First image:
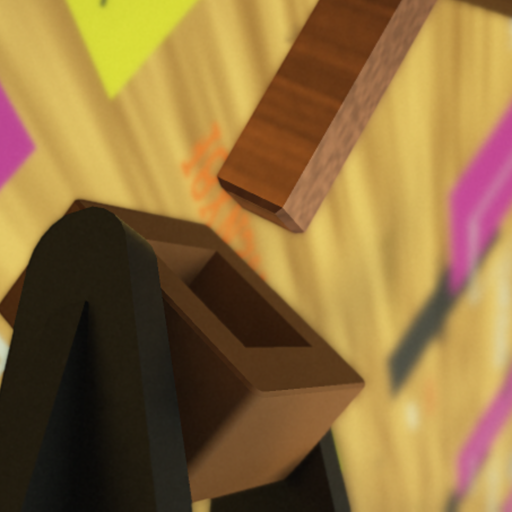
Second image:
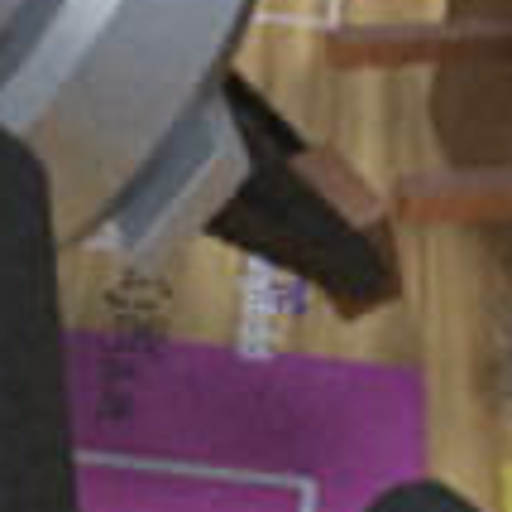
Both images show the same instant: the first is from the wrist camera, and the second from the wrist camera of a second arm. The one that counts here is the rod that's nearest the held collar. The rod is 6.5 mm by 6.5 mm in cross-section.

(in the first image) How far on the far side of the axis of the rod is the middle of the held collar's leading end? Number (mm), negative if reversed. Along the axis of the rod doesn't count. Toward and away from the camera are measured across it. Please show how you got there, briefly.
The first image: leading end at (229, 294), rod at (257, 211)
The second image: leading end at (366, 217), rod at (396, 200)
Let g be the gap along the axis, d the offset away from the first image's camera, and s the offset to the right in the first image
s ≈ 1.4 mm
In the first image it looks 7.2 mm out along the axis: 0.99 g + 0.14 d = 7.2
In the second image it looks 2.8 mm across the axis (down is positive): 0.9 d - 0.43 s = 2.8
Solving: g = 6.7 mm, d = 3.8 mm
Answer: 3.8
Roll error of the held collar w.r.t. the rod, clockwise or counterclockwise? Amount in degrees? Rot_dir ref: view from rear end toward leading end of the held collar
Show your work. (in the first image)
Across its leading end, its midline runs from (146, 209) to (322, 389)
Matched to the rod, that would run from (147, 209) to (321, 389)
So it's rolled about 1° clockwise
Answer: Clockwise, 1°
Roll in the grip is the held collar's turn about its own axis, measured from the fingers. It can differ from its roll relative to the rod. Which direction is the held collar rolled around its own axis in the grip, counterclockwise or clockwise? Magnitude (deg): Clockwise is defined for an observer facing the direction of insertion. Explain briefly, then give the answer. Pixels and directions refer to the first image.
Across its leading end, its midline runs from (146, 209) to (322, 389)
Square in the fingers, that would run from (167, 216) to (303, 386)
So it's rolled about 16° clockwise
Answer: Clockwise, 16°
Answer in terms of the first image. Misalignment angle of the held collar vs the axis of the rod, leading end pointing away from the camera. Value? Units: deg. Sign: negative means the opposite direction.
-20
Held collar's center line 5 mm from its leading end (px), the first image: (194, 338)
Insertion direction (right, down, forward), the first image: [0.50, -0.86, 0.09]
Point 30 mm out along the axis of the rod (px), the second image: (235, 210)
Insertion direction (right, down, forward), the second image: [0.98, -0.06, 0.19]
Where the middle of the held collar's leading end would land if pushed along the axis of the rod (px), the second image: (402, 215)
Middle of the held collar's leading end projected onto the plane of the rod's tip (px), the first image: (269, 225)
